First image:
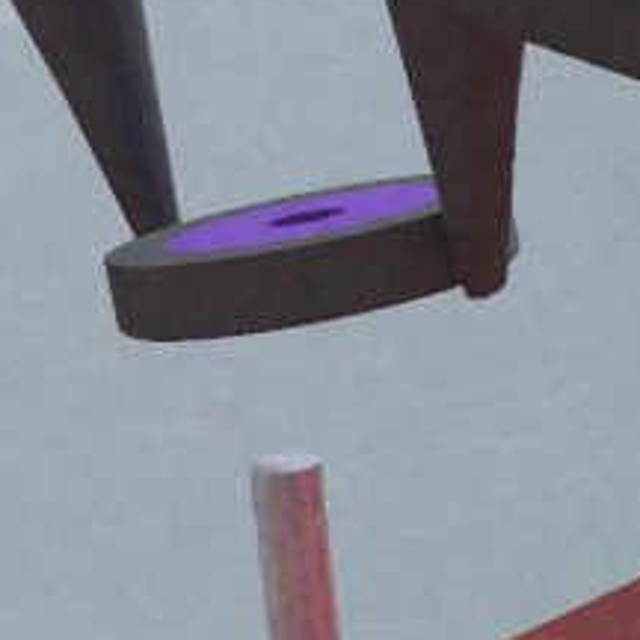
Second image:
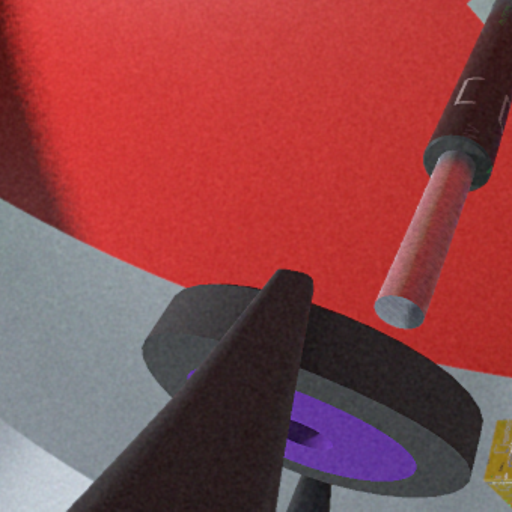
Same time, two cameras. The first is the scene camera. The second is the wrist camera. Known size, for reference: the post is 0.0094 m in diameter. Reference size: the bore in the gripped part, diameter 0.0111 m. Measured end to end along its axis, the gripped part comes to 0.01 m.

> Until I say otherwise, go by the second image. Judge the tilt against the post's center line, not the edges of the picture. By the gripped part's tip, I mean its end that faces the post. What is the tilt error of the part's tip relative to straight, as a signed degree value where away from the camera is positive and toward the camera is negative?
-6°

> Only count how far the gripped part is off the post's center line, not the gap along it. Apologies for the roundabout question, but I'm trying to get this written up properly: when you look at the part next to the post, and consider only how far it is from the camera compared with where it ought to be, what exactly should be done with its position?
Move it farther from the camera

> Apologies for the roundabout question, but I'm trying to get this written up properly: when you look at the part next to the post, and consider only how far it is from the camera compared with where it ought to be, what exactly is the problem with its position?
It's too close to the camera

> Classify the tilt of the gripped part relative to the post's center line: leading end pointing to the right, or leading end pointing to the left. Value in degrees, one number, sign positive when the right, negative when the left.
-2

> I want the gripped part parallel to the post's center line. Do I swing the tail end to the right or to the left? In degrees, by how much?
left, 2°

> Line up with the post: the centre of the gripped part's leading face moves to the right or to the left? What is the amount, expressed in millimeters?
right, 7.5 mm
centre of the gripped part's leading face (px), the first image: [320, 292]
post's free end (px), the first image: [285, 462]
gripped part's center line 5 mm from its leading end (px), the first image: [312, 254]
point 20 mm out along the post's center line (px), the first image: [268, 312]
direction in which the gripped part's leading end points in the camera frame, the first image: [0.19, 0.98, 0.11]
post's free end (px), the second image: [399, 312]
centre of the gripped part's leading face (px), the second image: [319, 382]
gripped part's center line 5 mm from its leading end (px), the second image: [308, 407]
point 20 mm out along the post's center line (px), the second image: [364, 397]
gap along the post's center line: 21.2 mm
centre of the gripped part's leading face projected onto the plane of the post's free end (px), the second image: [362, 294]
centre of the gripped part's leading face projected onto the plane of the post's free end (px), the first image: [337, 450]

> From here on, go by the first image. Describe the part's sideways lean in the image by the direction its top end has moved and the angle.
Left, 5°
